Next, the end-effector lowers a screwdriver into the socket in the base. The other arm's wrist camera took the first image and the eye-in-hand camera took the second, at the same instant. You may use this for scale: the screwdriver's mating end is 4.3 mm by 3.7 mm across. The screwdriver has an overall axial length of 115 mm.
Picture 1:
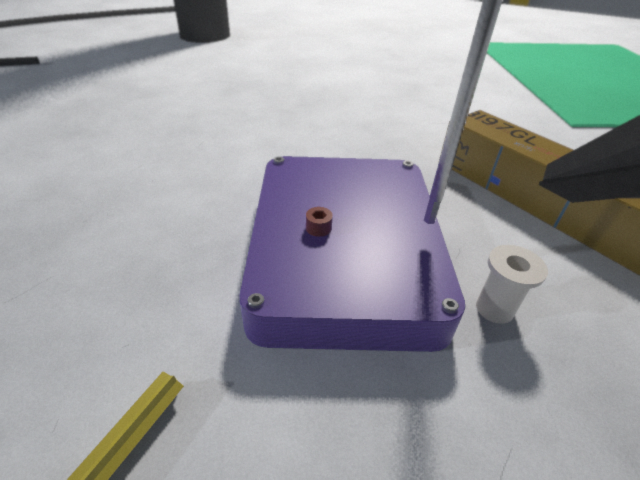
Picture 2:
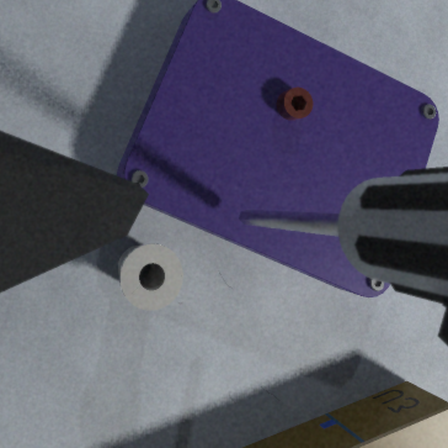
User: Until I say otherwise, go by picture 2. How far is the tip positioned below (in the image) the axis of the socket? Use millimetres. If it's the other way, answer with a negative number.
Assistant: 31.0
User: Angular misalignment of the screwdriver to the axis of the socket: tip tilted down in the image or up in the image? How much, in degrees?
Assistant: down, 1°
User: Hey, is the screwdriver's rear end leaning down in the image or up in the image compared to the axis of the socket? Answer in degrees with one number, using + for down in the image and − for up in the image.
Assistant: -1
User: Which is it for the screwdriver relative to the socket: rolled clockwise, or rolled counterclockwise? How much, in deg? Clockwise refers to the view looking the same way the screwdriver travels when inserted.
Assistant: counterclockwise, 5°
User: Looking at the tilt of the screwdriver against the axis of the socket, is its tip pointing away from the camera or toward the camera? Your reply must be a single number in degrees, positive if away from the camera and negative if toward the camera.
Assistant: 1
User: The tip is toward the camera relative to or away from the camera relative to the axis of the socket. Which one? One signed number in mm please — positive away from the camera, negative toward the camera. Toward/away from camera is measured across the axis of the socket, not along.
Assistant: -22.5
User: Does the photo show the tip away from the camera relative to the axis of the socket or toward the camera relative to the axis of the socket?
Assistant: toward
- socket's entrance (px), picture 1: (319, 214)
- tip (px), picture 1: (429, 220)
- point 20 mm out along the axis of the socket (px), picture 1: (321, 165)
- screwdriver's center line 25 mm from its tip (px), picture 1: (447, 158)
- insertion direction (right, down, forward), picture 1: [-0.03, 0.74, 0.67]
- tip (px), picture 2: (245, 217)
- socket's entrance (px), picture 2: (298, 102)
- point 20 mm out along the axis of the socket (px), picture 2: (328, 92)
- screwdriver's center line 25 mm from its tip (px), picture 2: (275, 219)
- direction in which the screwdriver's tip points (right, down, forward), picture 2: [-0.22, 0.19, 0.96]
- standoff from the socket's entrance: 1.7 mm
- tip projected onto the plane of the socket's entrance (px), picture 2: (243, 216)
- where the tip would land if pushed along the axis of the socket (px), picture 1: (428, 224)
